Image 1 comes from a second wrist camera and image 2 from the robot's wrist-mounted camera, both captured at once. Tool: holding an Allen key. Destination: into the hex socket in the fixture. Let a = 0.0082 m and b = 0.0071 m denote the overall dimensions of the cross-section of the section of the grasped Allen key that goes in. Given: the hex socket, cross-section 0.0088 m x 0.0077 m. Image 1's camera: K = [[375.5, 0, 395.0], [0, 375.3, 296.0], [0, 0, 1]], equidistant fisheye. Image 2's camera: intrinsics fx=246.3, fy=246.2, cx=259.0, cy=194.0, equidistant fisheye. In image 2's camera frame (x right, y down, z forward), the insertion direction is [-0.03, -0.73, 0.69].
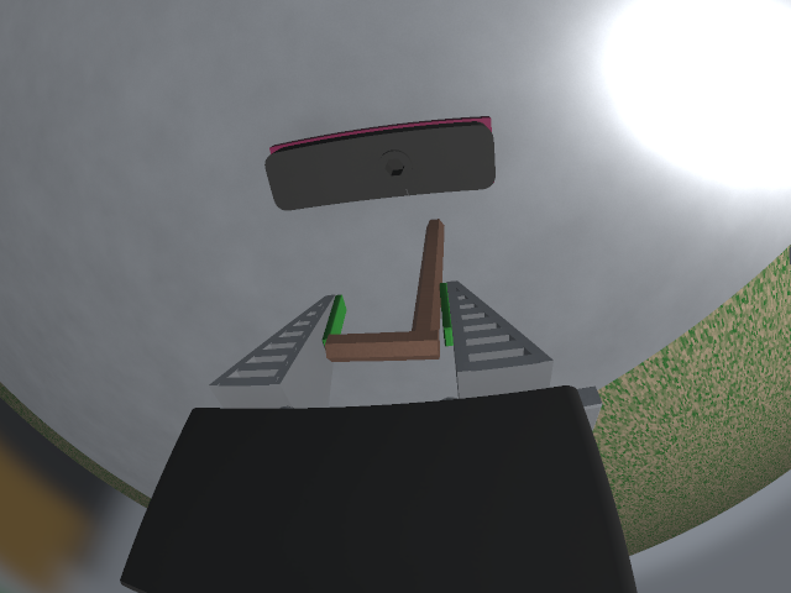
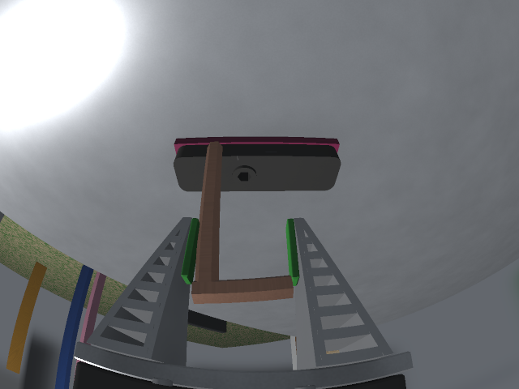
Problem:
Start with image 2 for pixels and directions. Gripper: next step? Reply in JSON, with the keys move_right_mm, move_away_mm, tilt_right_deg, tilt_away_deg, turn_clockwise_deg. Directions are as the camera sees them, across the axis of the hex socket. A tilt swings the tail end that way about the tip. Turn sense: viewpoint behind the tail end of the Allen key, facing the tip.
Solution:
{"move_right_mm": 18.3, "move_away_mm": 25.6, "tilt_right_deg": -3, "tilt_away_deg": 0, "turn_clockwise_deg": 1}
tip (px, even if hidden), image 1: (435, 226)
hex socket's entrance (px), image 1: (394, 167)
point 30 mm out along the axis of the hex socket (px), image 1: (387, 188)
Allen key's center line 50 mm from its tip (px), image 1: (429, 287)
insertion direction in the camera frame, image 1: [0.08, -0.57, 0.82]
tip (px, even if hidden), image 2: (215, 146)
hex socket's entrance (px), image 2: (244, 176)
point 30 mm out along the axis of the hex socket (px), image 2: (244, 214)
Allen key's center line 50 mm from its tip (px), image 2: (209, 222)
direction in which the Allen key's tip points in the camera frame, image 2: [-0.08, -0.72, 0.68]
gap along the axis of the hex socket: 5.9 mm
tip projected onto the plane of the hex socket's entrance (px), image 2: (216, 140)
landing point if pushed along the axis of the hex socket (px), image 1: (435, 220)
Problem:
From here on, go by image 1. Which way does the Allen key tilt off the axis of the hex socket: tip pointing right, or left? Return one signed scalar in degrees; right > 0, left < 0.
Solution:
2.7
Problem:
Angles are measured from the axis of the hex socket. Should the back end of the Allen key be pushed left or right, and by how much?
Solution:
Right, 2.7°
